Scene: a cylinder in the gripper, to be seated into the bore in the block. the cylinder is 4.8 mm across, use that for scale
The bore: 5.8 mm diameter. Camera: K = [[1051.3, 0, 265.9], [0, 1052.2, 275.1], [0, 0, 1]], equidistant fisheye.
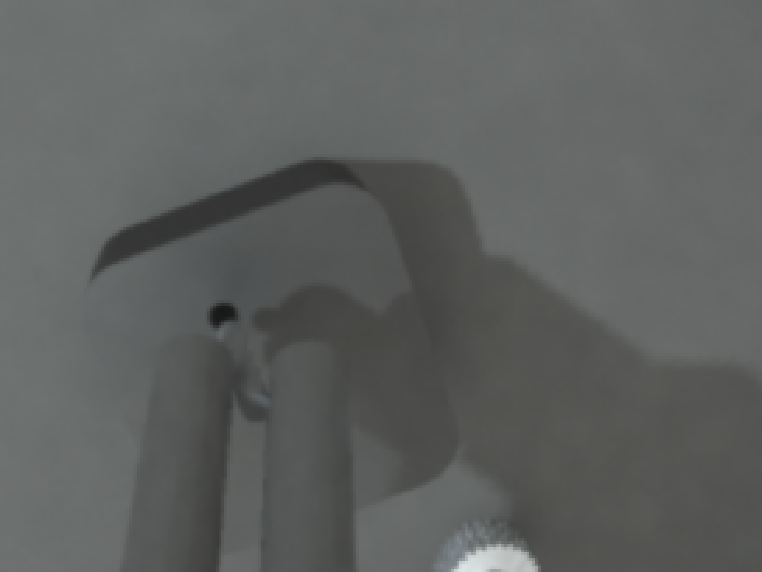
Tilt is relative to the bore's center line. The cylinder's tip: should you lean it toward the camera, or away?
away

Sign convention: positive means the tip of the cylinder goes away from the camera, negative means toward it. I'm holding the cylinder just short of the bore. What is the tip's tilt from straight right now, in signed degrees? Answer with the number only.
-4

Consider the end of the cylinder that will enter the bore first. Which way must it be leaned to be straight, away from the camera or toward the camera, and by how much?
Away from the camera, 4°

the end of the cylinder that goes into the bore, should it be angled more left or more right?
right

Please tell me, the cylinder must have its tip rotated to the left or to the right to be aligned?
To the right.

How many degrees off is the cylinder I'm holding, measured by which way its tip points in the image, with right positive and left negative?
-5°

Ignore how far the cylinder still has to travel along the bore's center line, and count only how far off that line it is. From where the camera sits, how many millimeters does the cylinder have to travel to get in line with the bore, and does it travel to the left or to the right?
1.0 mm, to the left
